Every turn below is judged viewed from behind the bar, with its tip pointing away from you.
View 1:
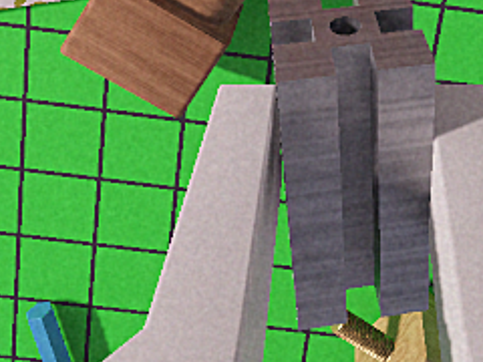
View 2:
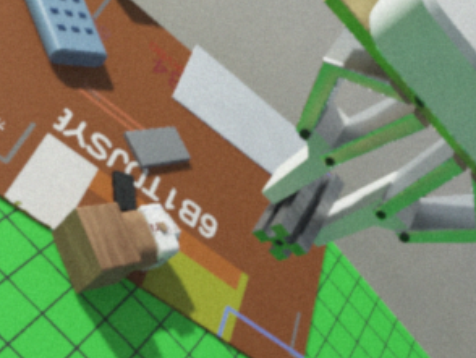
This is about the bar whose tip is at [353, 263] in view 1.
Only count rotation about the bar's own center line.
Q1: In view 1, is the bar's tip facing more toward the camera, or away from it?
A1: Away
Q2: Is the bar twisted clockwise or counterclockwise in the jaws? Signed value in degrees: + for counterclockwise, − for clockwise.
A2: 8.8
